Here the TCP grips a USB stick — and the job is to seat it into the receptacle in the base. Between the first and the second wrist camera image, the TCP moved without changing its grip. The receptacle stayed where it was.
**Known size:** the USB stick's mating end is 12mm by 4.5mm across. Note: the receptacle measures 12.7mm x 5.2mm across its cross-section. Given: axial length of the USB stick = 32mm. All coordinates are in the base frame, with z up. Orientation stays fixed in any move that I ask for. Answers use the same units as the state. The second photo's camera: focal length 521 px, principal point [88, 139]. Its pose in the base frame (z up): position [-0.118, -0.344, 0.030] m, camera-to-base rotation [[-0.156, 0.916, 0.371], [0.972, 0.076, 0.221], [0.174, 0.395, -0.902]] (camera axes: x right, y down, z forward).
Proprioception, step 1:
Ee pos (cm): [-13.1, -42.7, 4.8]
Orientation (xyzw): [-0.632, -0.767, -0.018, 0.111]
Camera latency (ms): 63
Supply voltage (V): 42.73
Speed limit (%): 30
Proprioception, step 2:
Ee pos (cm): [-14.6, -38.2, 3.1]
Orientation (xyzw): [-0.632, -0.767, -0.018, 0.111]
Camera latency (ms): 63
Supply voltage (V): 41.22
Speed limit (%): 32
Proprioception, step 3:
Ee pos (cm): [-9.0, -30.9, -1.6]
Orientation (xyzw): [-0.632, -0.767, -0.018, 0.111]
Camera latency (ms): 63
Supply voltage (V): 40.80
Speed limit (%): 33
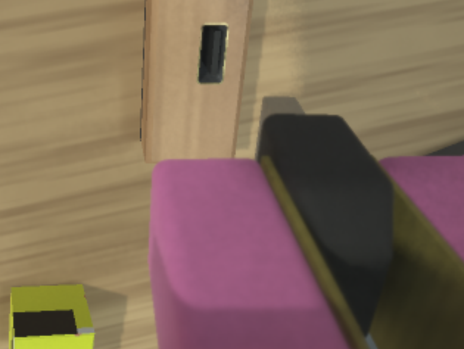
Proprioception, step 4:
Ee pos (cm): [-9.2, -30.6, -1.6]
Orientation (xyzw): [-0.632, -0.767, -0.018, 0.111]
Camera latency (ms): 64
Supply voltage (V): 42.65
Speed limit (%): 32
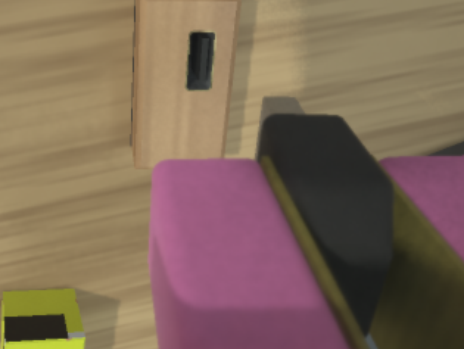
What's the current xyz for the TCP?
[-9.2, -30.6, -1.6]
